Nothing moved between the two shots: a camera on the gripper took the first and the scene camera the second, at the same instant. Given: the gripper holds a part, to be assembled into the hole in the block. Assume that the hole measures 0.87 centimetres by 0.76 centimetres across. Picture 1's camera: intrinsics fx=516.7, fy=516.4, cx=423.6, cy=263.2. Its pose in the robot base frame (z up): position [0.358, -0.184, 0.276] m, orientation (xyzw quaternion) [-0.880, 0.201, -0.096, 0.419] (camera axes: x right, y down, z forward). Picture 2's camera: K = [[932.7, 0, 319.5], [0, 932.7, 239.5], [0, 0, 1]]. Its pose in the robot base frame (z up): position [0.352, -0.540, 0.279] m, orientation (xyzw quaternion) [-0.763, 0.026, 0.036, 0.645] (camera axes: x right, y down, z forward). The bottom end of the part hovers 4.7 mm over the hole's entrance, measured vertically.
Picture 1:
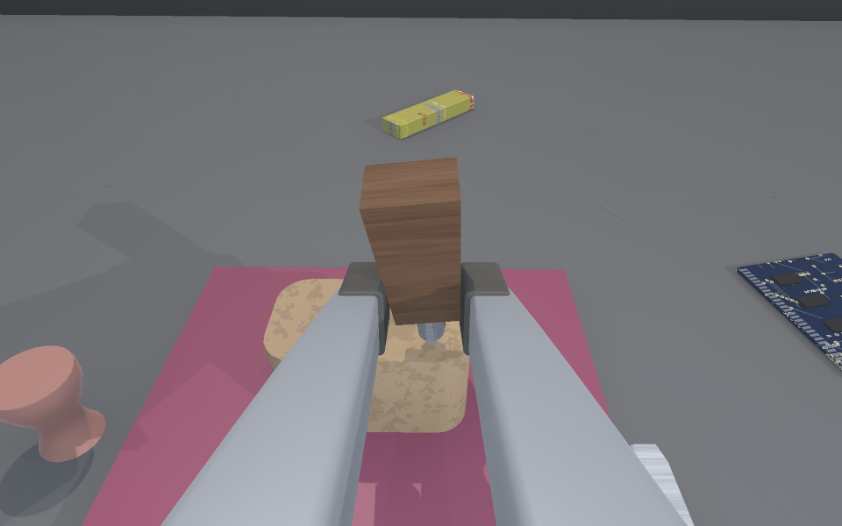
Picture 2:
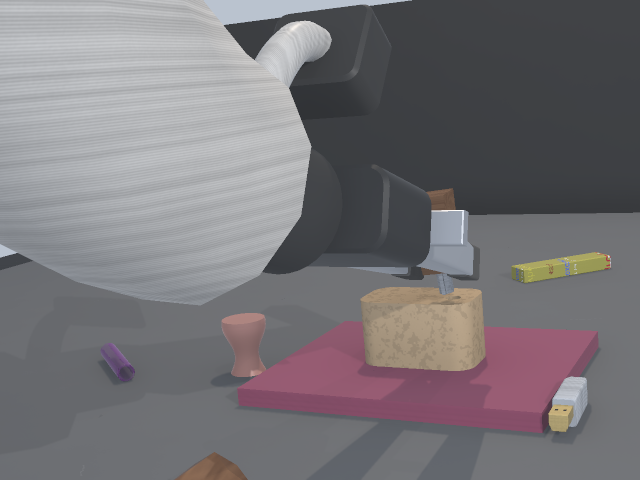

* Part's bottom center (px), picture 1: [431, 331]
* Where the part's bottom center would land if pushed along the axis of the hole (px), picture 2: [447, 301]
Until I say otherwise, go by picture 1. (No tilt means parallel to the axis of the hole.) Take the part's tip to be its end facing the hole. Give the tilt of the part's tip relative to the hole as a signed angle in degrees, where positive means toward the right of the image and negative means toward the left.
+6°
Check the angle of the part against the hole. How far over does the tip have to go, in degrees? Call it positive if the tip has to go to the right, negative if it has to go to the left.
-6°
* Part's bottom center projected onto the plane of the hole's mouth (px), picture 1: [431, 343]
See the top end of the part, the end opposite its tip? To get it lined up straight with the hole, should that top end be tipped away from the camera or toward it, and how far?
Away from the camera, 4 degrees.
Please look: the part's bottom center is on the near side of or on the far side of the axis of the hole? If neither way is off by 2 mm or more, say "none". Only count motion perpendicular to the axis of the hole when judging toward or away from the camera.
Near side
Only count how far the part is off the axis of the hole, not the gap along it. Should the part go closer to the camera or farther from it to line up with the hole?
Farther
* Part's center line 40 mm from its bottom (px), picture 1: [415, 215]
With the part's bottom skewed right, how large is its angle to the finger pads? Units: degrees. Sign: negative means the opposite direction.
+6
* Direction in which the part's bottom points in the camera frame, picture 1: [0.10, 0.72, 0.68]
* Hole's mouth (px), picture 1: [432, 323]
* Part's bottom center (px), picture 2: [447, 292]
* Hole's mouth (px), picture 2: [453, 297]
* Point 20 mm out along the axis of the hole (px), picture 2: [450, 257]
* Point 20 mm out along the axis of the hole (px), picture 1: [433, 270]
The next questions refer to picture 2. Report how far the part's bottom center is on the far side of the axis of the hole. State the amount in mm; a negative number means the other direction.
-6.9
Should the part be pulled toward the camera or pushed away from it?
pushed
